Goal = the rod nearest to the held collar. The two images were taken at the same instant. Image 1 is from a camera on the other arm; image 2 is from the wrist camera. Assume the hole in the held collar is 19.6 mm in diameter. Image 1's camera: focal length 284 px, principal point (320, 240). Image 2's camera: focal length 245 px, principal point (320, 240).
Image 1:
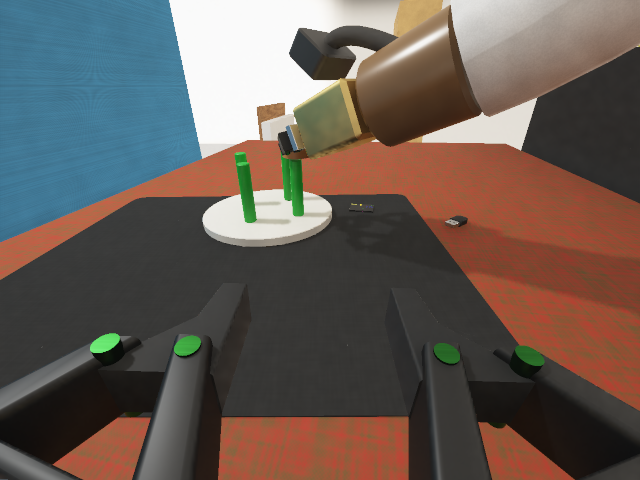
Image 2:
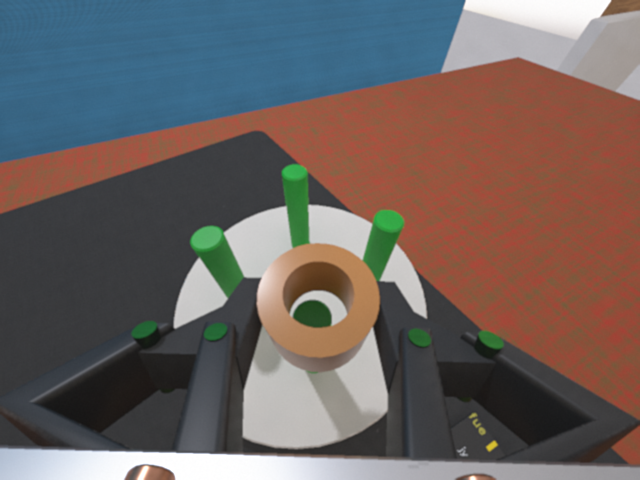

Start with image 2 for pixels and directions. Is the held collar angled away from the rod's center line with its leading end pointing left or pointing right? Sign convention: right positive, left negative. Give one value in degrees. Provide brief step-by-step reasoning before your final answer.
Leading end at (318, 317)
10 mm back along its center line: (318, 305)
If it were straight, that would be at (318, 305)
The difference has a component of 0.2 px left
At about 3.29 px/mm, that's 0.2 / 3.29 = 0.1 mm
Its tail end leans asin(0.1 / 10) = 1° that way, so its leading end points right
Answer: 1
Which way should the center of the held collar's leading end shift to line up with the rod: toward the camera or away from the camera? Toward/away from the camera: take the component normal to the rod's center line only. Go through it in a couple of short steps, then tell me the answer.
Image 2: leading end at (318, 317), rod at (312, 317)
Image 1: leading end at (297, 156), rod at (295, 159)
Let g be the gap along the axis, d the offset away from image 2's camera, and s the offset to the right in image 2
s ≈ 2.2 mm
In image 2 it looks -0.1 mm out along the axis: 0.34 g + 0.94 d - 0.03 s = -0.1
In image 1 it looks 3.3 mm out along the axis: 0.98 g + 0.14 d + 0.16 s = 3.3
Solving: g = 3.2 mm, d = -1.2 mm
Answer: Away
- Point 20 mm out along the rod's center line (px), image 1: (294, 140)
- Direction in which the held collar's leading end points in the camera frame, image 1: [0.02, 0.88, 0.48]
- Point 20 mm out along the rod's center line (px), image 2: (311, 292)
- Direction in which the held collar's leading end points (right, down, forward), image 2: [0.00, 0.61, 0.79]
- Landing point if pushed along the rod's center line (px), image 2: (318, 320)
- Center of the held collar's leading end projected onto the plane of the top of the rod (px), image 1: (297, 158)
